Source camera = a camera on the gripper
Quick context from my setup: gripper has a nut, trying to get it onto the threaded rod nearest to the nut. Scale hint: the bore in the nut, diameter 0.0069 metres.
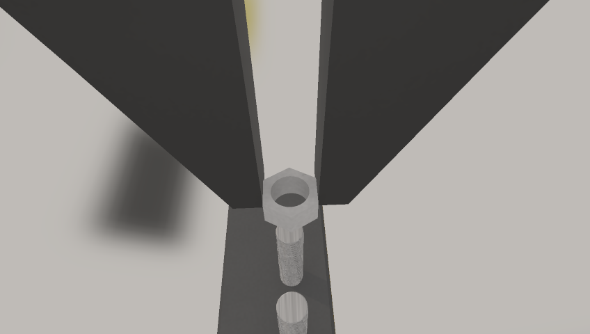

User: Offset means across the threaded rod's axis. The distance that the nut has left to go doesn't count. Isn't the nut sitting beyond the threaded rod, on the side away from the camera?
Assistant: No
